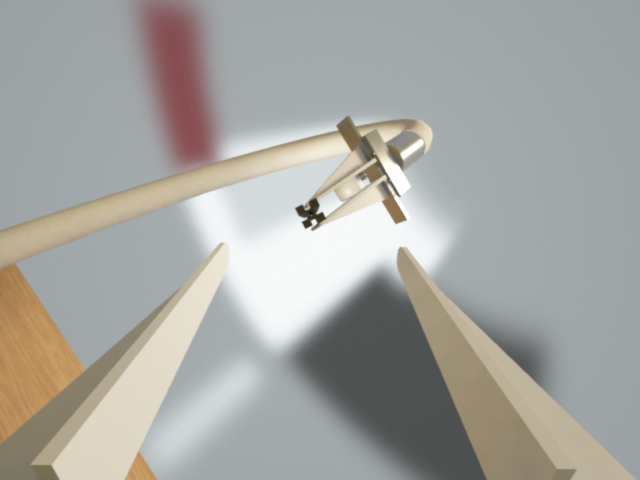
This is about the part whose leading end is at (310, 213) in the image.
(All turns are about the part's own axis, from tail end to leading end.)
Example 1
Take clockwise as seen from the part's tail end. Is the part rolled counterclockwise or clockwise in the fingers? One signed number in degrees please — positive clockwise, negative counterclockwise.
-7

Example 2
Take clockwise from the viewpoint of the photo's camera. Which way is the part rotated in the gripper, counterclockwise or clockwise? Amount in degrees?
Clockwise, 7°
